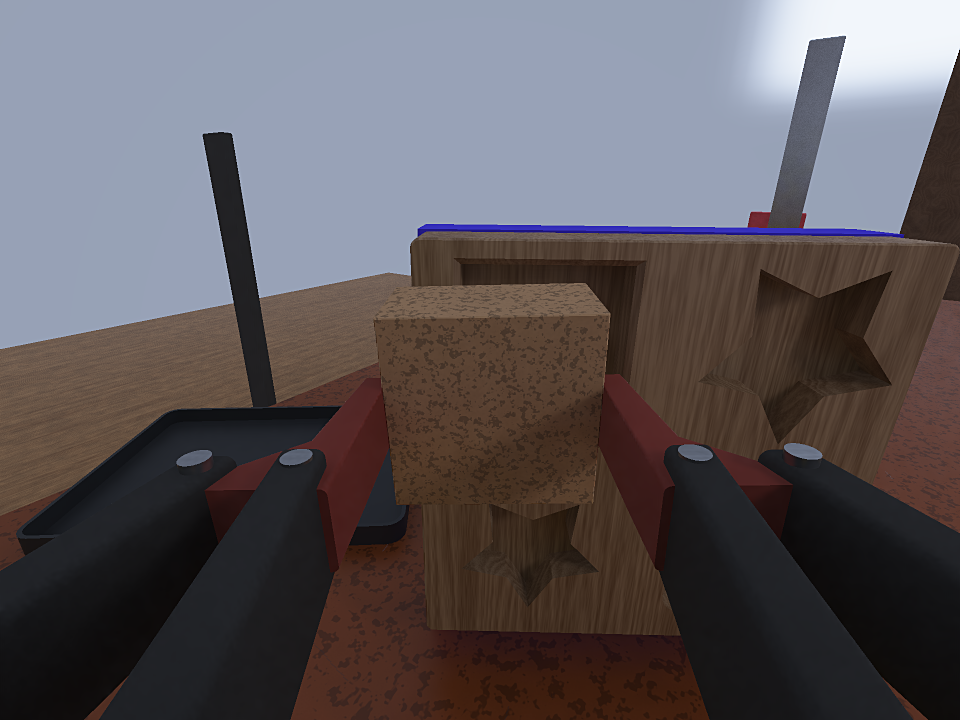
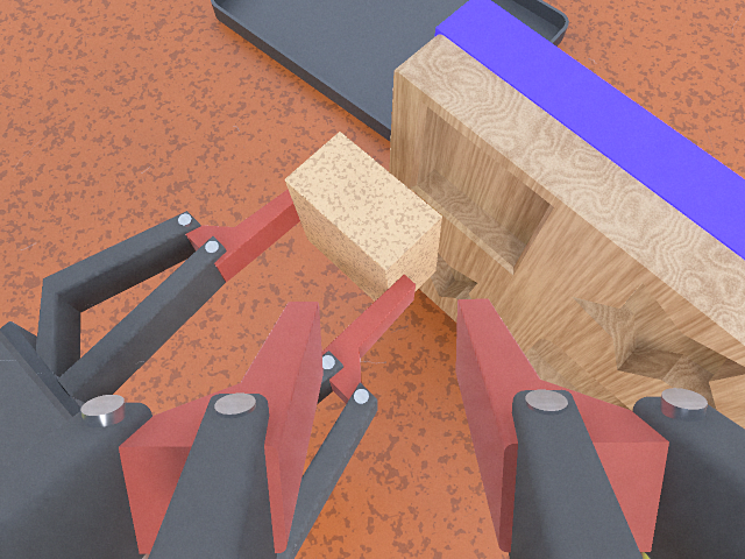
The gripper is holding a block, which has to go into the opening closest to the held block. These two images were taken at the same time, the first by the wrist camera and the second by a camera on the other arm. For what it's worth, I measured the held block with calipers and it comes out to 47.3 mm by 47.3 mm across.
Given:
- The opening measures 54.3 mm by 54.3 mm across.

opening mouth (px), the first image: (543, 350)
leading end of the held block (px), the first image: (492, 370)
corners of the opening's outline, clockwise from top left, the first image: (459, 264), (638, 267), (617, 425), (460, 422)
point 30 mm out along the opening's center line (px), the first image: (556, 388)
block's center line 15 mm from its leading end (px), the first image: (492, 396)
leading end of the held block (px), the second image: (391, 205)
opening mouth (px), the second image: (470, 195)
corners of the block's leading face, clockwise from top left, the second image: (340, 131), (442, 216), (436, 270), (352, 198)
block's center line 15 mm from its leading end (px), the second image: (362, 232)
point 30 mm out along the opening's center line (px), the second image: (415, 247)
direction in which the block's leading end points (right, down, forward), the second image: [0.70, -0.68, 0.21]
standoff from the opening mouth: 25.2 mm
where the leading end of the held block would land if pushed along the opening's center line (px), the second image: (438, 164)
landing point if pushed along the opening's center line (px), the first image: (491, 341)
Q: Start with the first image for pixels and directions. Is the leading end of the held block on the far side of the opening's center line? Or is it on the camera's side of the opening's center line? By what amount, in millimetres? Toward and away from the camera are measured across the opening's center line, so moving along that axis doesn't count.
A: 6.3 mm to the camera's side
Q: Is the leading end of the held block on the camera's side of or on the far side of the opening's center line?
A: camera's side
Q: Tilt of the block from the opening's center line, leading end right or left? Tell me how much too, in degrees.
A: 0.5 degrees right
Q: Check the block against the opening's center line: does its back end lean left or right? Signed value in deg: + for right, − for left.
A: -0.5
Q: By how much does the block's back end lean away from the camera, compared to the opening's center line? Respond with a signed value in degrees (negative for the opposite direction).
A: 2.5
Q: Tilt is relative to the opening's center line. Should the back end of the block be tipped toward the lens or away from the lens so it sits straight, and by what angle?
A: Toward the lens, 2.5°
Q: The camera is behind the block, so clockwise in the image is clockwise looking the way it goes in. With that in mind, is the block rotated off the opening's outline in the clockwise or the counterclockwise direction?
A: It's rotated off in the counterclockwise direction.
